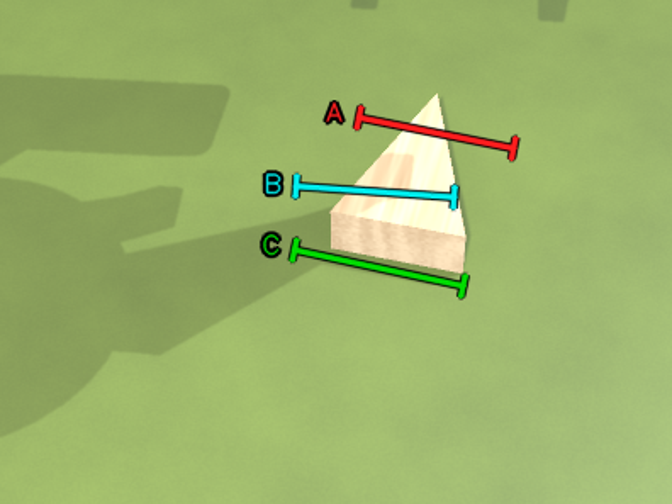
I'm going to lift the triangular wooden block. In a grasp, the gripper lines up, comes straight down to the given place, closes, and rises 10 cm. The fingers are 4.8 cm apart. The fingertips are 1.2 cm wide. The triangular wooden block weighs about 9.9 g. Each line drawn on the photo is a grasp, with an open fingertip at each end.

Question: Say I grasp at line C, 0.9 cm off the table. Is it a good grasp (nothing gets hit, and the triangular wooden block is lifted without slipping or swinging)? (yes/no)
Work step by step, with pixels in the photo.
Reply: Open fingertips: (294, 250) and (463, 286)
Way in: clear.
Between the pads: nothing. They close 0.4 cm to the side of it.
Answer: no
